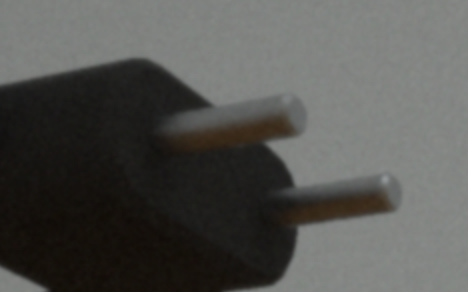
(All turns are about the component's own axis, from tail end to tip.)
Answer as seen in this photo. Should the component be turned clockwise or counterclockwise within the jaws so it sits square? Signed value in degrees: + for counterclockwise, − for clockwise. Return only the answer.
-5

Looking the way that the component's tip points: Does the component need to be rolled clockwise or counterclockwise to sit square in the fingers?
Counterclockwise

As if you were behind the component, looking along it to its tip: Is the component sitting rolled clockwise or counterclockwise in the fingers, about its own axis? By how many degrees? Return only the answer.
5° clockwise

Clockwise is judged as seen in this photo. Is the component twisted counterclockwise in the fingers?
Yes
